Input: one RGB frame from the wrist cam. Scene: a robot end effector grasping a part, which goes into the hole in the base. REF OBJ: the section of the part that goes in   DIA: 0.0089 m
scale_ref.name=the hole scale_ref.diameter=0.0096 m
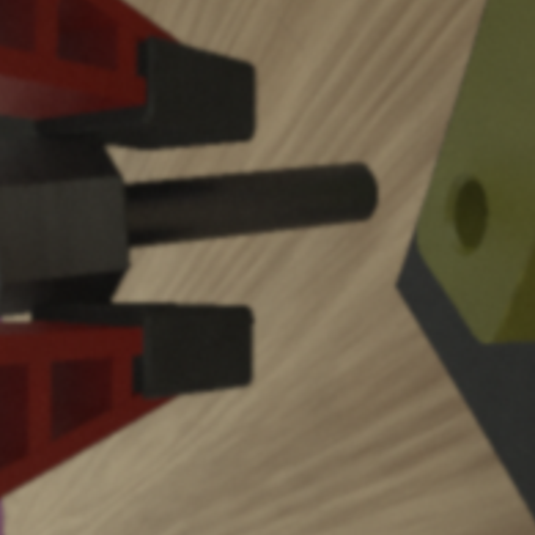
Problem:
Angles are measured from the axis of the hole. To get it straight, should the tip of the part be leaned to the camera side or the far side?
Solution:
Lean it 5° to the camera side.

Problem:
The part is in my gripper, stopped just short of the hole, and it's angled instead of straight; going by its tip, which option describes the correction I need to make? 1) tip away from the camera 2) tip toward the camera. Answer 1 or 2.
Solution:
2

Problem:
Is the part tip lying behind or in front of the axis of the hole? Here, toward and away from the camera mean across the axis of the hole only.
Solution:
Behind

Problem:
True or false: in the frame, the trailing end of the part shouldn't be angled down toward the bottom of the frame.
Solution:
True

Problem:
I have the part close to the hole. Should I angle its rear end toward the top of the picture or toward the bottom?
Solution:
Top
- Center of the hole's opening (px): (465, 213)
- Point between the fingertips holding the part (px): (195, 224)
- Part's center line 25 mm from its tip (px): (206, 207)
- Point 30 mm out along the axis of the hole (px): (261, 207)
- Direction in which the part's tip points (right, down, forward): [0.94, -0.10, 0.33]

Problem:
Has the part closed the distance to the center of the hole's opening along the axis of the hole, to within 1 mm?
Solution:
No
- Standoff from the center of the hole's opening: 9 mm
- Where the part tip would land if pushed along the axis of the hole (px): (419, 193)
